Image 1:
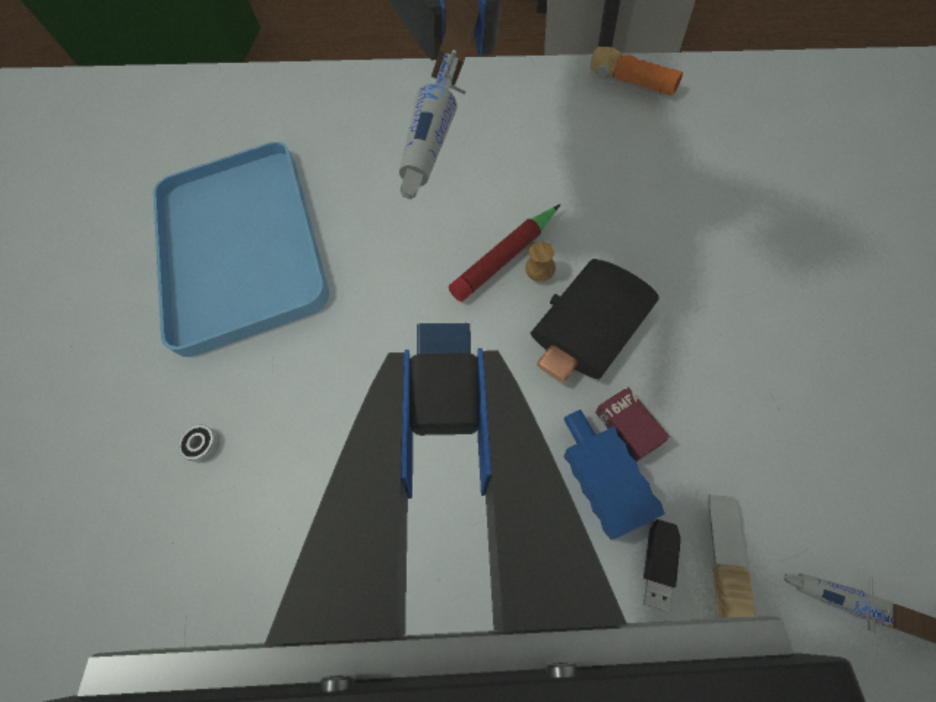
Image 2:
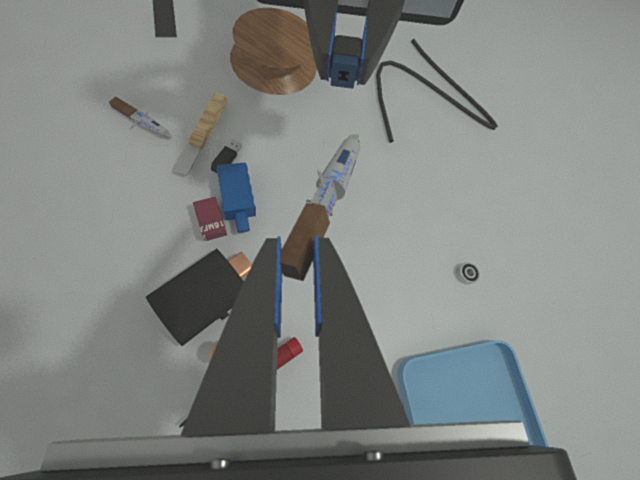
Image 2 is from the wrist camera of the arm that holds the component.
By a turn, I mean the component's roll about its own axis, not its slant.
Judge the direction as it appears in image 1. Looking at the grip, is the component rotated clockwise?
Yes
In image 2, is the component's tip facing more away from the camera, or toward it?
Away
